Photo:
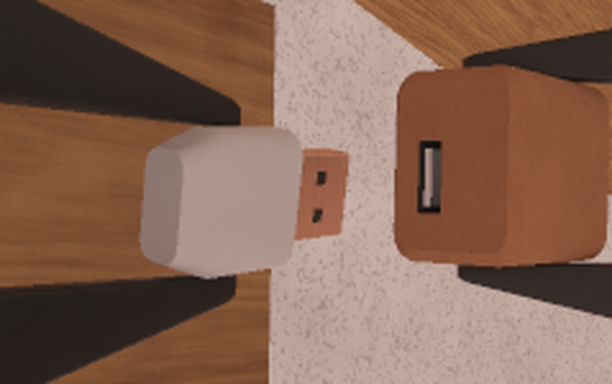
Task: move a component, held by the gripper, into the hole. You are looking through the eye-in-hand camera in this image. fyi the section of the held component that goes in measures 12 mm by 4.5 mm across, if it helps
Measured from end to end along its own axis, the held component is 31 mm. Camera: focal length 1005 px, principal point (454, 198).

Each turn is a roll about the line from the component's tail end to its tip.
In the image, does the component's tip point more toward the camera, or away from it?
away
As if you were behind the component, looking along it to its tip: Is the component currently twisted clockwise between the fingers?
yes
